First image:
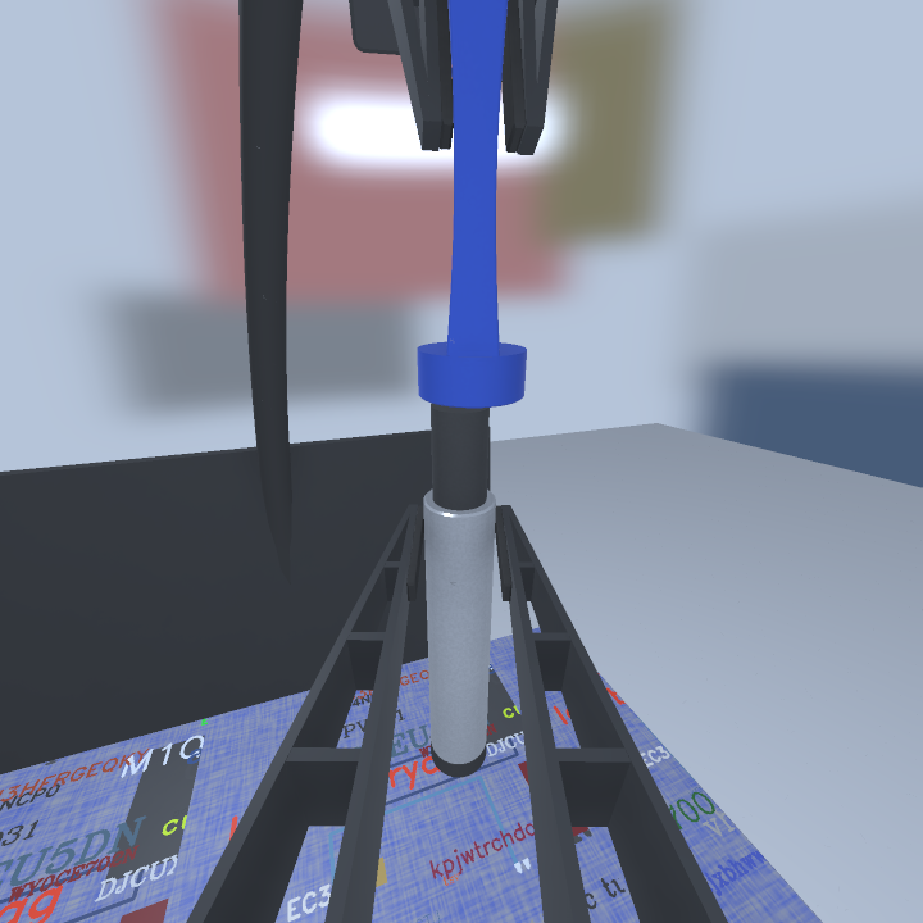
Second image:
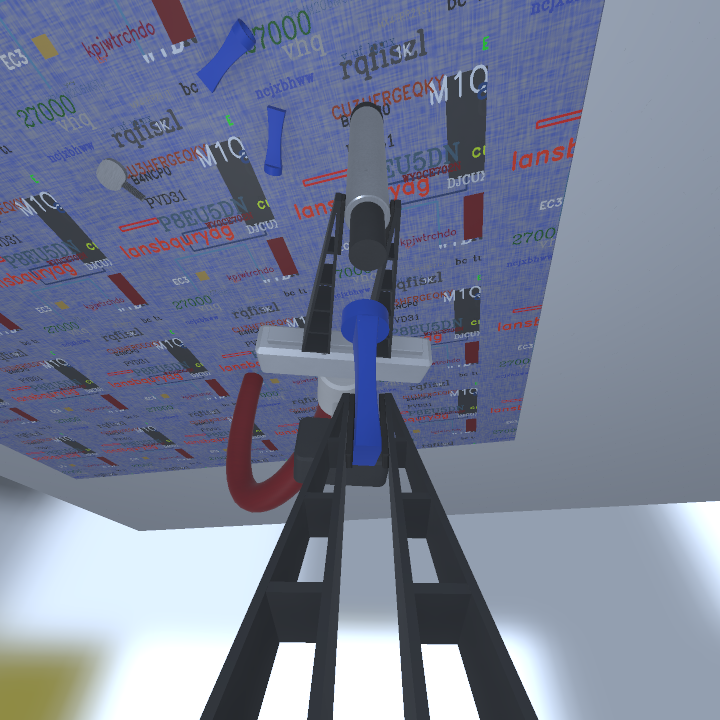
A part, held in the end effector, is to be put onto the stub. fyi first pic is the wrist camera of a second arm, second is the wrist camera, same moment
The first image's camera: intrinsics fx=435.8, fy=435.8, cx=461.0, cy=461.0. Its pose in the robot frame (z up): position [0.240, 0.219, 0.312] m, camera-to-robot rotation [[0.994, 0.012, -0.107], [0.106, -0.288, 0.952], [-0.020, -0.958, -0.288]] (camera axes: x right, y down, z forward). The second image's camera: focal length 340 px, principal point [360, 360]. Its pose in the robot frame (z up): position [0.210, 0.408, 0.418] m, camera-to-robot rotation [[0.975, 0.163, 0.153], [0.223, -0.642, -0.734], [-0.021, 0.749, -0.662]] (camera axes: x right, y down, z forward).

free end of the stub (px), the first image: [460, 404]
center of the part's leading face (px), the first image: [471, 394]
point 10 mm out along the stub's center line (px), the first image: [460, 367]
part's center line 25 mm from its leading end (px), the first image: [473, 258]
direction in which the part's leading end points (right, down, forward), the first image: [-0.01, 0.92, 0.38]
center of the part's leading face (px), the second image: [365, 315]
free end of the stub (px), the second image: [367, 256]
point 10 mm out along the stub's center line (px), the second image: [367, 272]
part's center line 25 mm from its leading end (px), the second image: [365, 359]
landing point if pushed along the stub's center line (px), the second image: [365, 301]
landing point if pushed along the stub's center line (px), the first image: [470, 437]

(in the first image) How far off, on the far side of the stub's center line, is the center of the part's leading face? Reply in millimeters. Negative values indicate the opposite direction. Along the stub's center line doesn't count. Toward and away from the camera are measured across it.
-26

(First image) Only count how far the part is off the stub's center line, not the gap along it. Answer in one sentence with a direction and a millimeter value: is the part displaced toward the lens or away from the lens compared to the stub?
It is displaced 26 mm toward the lens.

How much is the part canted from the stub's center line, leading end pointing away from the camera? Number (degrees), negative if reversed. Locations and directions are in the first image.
0

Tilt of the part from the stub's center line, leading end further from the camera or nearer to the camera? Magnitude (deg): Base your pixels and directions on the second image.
0 degrees

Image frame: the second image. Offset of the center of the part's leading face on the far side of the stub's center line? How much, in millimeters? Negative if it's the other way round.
26

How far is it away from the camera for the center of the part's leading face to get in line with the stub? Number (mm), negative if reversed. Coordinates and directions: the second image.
-26
